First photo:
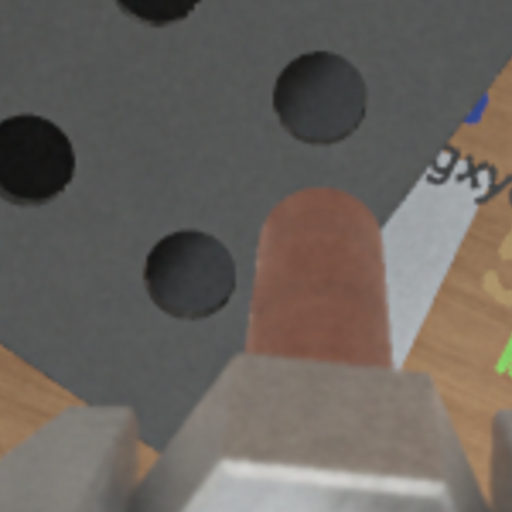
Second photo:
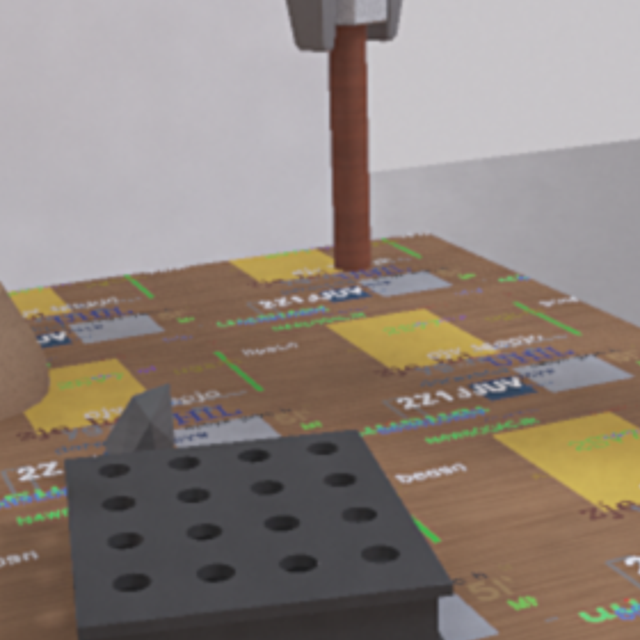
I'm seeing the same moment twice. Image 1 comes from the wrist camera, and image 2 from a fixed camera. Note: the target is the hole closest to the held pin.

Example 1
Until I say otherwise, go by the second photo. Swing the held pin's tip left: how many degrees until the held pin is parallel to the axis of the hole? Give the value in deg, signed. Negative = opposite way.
0
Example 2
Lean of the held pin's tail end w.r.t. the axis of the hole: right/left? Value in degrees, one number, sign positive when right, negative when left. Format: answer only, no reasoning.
0
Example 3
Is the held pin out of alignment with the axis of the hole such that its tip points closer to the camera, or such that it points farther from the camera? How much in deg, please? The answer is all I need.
0°
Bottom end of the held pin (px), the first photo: (321, 248)
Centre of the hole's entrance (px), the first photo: (320, 98)
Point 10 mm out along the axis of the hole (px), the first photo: (320, 114)
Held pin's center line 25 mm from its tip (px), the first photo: (319, 327)
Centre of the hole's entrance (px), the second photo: (358, 514)
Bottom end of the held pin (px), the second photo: (352, 266)
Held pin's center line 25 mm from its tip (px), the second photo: (350, 177)
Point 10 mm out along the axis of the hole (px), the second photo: (358, 483)
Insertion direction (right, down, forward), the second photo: [0.05, 0.95, 0.30]
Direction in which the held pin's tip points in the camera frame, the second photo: [0.05, 0.95, 0.31]
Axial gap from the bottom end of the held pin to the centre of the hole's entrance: 74.6 mm
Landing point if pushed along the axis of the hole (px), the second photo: (358, 514)
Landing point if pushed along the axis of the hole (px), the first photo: (320, 98)
